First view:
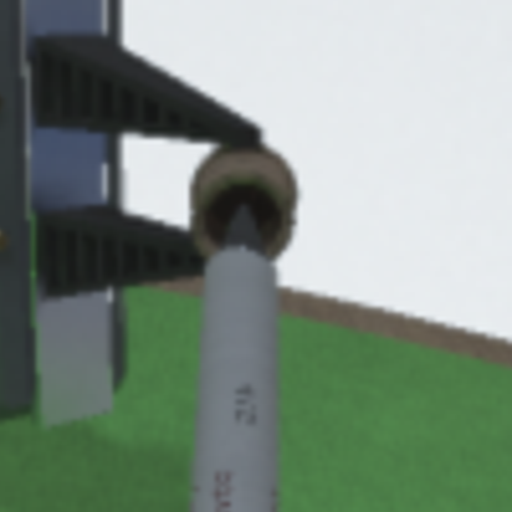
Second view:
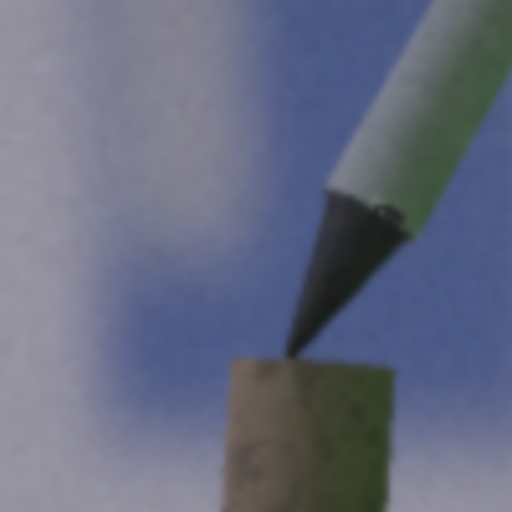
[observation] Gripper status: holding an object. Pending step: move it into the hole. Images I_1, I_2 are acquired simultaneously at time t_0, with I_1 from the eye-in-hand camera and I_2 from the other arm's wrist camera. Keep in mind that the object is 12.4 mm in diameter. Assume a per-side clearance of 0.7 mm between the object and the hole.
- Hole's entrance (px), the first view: [242, 222]
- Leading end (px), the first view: [243, 206]
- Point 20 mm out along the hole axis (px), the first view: [242, 247]
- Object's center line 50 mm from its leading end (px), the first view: [237, 409]
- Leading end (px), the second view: [287, 358]
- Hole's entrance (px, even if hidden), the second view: [313, 365]
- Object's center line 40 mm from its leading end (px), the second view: [454, 67]
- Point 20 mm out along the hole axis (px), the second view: [324, 193]
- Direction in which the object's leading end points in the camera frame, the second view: [-0.50, 0.86, -0.09]
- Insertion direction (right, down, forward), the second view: [-0.06, 0.99, -0.11]
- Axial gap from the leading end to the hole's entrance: 1 mm
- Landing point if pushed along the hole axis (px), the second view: [287, 363]
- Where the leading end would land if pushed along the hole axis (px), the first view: [243, 206]
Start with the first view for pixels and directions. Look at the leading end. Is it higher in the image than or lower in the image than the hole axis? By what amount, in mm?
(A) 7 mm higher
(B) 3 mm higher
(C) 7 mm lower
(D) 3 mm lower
B
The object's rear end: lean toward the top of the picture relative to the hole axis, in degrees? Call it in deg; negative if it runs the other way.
-26
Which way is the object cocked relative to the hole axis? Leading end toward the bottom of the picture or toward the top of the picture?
Up
